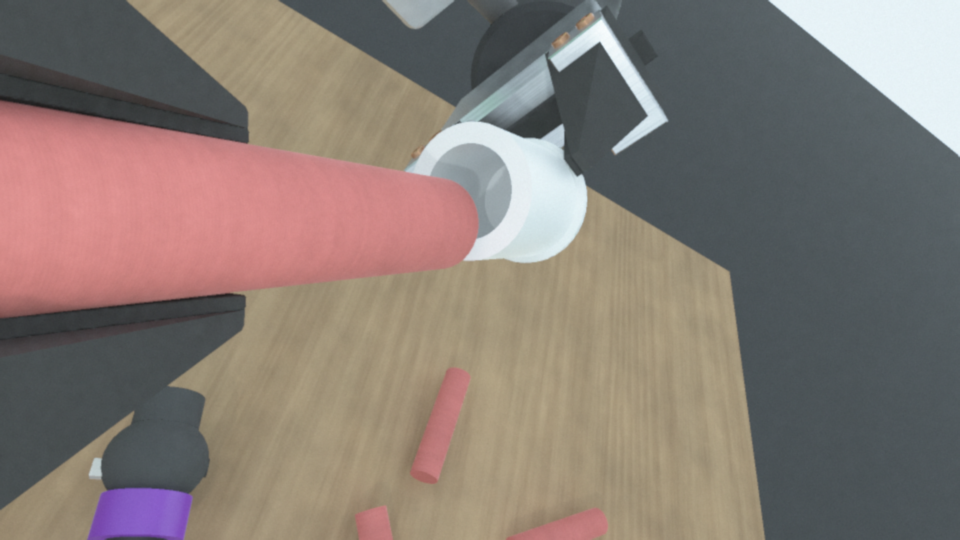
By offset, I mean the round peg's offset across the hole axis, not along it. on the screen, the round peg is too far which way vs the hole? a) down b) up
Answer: a

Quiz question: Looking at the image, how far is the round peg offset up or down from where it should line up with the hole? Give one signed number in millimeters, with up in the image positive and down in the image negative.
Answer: -7.0 mm

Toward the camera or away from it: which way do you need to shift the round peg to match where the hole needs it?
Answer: Toward

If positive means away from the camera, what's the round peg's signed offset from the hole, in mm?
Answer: +5.3 mm

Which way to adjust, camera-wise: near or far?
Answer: Near.
